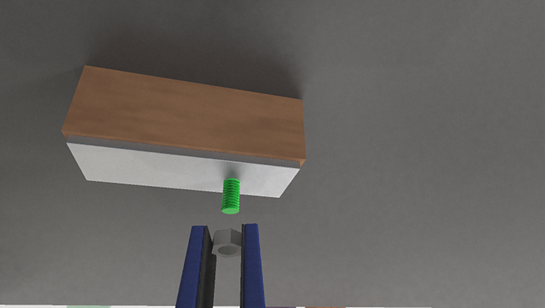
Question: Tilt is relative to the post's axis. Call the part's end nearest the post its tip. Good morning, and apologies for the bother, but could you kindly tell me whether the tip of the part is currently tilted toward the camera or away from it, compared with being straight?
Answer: Away

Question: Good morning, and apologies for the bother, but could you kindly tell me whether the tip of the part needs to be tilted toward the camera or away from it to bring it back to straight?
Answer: Toward

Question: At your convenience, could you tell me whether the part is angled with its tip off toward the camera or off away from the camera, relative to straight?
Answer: Away

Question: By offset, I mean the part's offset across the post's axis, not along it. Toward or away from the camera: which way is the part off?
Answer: Away from the camera
